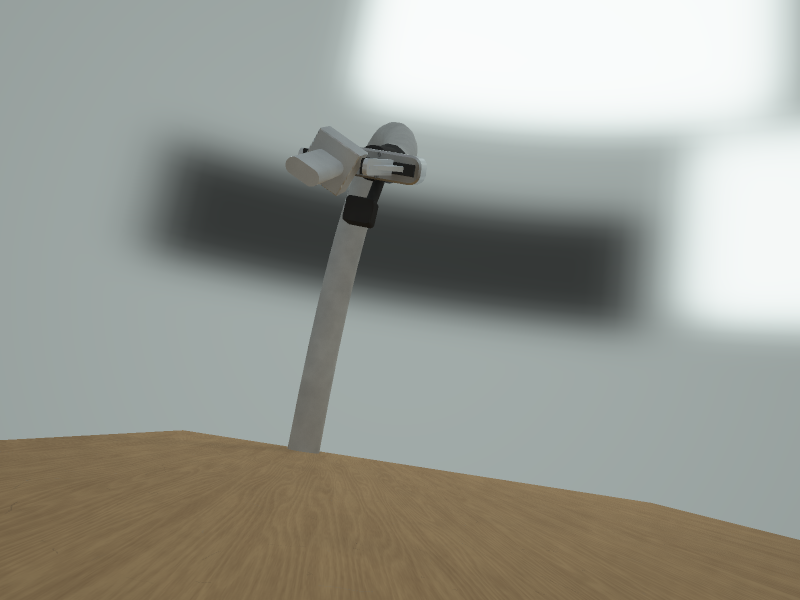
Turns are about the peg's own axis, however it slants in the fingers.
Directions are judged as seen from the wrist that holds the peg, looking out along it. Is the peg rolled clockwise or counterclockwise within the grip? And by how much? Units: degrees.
Counterclockwise, 25.7 degrees

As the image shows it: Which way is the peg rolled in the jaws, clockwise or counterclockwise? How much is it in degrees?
Clockwise, 25.7 degrees

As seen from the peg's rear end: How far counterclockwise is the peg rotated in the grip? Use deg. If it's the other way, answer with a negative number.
25.7
